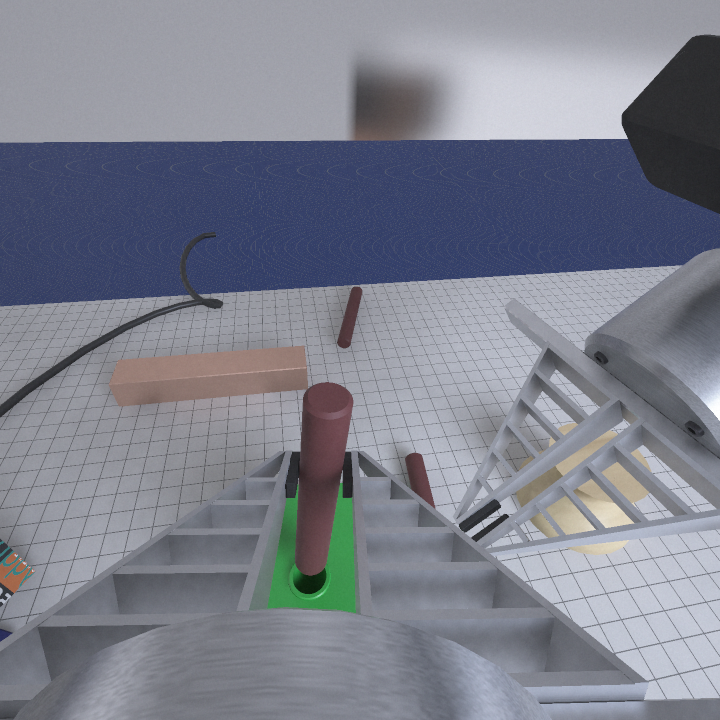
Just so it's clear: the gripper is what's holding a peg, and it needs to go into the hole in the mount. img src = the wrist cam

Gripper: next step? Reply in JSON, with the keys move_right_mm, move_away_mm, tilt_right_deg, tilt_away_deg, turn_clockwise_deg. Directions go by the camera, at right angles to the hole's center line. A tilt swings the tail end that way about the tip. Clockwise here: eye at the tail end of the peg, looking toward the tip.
{"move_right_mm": -0.9, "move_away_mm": -3.3, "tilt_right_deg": -5, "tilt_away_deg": 1, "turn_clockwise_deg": 0}
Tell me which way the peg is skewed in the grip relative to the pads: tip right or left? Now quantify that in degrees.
left, 5 degrees
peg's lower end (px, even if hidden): (310, 559)
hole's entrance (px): (309, 576)
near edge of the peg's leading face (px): (312, 573)
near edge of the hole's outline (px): (311, 593)
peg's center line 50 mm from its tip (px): (319, 479)
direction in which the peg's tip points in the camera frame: [-0.12, 0.74, 0.66]
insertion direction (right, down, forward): [-0.04, 0.75, 0.66]
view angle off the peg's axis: 23 degrees
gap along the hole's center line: 5.2 mm
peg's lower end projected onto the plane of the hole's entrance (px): (311, 566)
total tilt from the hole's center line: 5 degrees
